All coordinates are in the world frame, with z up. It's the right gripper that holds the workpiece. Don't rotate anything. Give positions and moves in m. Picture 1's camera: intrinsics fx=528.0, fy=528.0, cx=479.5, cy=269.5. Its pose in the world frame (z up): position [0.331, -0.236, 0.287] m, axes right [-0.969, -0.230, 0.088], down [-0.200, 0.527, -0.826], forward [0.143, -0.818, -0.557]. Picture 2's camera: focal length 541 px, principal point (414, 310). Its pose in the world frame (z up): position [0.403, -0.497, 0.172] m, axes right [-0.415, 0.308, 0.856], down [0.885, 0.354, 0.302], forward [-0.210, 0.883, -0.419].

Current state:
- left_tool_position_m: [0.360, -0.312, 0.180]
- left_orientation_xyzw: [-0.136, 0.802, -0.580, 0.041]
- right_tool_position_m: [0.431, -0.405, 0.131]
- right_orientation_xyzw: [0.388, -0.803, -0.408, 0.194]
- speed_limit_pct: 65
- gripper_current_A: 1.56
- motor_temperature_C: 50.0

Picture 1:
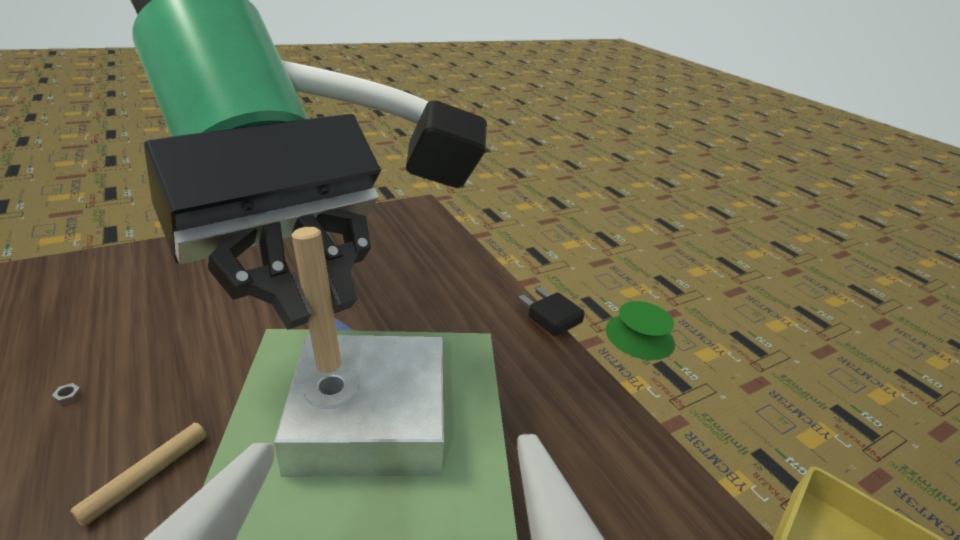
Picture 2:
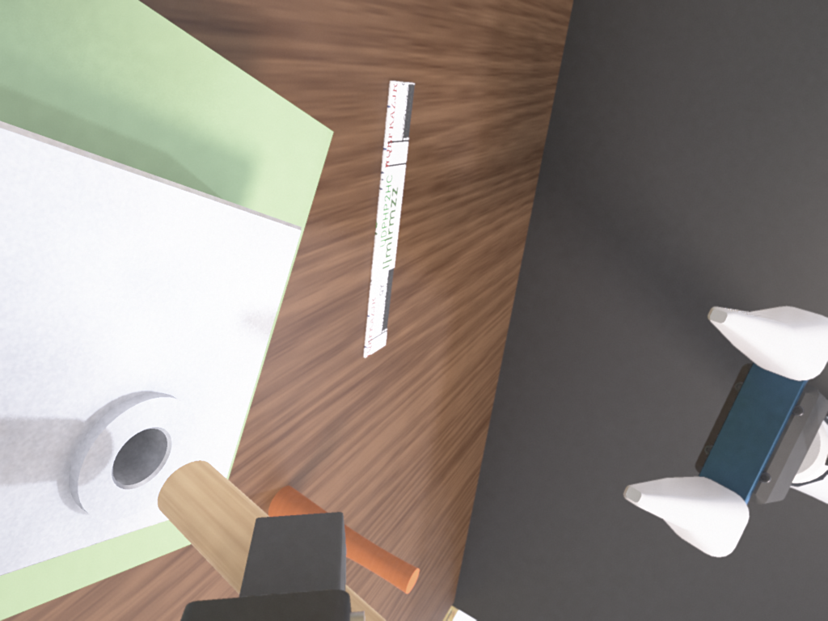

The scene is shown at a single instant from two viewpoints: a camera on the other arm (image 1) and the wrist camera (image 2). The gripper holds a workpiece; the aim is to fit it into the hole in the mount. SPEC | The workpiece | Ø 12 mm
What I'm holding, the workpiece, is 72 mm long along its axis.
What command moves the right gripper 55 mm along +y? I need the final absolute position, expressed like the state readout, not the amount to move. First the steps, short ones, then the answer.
Now at [0.431, -0.405, 0.131]
Move by [0.000, 0.055, 0.000]
x: 0.431 + 0.000 = 0.431
y: -0.405 + 0.055 = -0.350
z: 0.131 + 0.000 = 0.131
Answer: [0.431, -0.350, 0.131]

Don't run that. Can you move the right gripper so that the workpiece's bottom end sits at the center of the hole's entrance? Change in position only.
[0.000, 0.000, -0.013]
